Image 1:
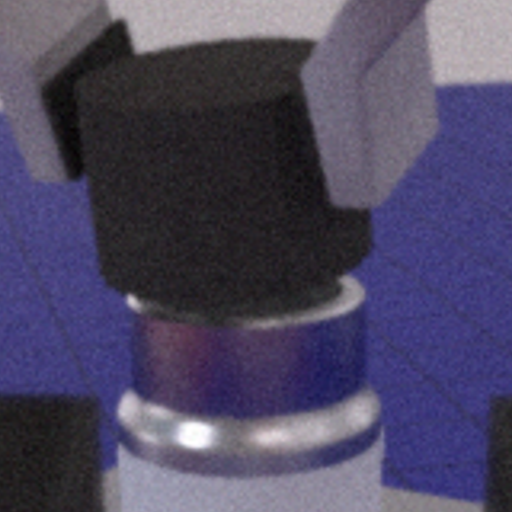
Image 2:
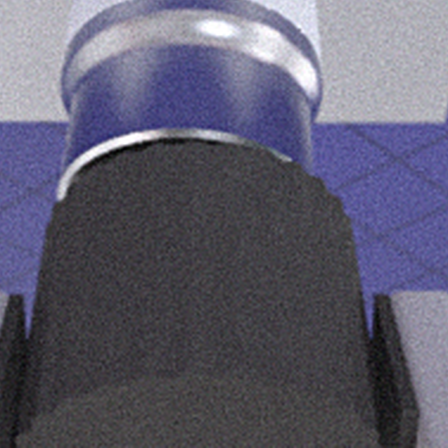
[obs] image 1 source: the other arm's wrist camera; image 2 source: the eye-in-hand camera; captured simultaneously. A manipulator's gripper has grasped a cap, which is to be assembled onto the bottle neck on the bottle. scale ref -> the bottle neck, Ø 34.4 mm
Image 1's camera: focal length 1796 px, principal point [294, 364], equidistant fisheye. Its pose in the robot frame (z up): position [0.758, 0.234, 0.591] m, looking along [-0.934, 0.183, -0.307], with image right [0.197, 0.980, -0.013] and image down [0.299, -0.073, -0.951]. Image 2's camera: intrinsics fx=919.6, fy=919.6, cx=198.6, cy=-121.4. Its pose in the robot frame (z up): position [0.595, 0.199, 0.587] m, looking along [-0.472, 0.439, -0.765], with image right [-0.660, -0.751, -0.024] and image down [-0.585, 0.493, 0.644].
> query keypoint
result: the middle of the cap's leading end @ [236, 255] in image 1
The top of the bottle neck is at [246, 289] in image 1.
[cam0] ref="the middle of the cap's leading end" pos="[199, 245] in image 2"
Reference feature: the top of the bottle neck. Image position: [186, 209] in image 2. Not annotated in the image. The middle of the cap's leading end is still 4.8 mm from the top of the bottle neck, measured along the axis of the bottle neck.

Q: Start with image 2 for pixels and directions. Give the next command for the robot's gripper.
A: Tilt the cap's tail end 7° farther from the camera, pivoting on its leading end. Move the cap 0.2 cm left. Then slide it straight on.
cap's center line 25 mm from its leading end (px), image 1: [217, 87]
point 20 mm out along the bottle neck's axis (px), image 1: [243, 153]
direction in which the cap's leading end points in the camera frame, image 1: [0.09, 0.91, 0.39]
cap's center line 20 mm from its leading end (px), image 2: [199, 403]
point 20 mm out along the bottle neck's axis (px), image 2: [180, 367]
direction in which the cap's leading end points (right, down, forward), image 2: [0.00, -0.55, 0.84]
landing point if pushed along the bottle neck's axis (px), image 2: [200, 210]
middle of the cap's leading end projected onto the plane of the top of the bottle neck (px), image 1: [236, 287]
